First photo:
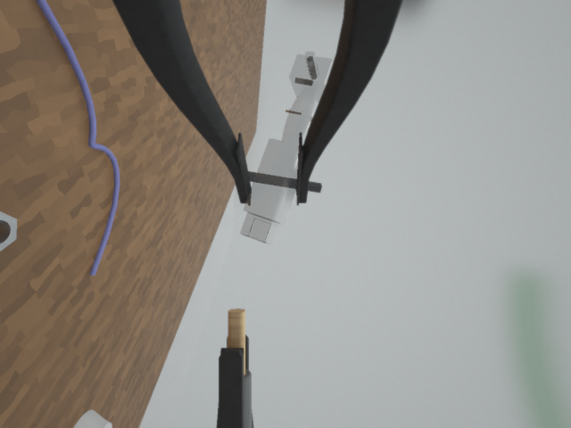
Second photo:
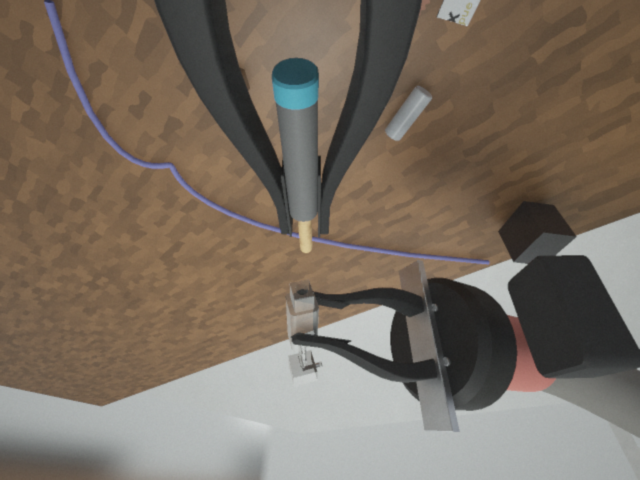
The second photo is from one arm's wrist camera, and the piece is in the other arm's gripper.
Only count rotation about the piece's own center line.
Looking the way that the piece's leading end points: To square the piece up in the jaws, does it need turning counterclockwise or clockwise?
counterclockwise
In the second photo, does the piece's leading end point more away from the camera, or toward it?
toward
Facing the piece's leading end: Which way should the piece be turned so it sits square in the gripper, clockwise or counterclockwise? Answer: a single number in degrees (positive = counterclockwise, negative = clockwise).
-16
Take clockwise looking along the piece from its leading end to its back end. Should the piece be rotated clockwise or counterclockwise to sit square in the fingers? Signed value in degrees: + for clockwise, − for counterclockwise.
16
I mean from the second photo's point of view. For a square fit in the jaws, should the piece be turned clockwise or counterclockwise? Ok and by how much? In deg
16° clockwise
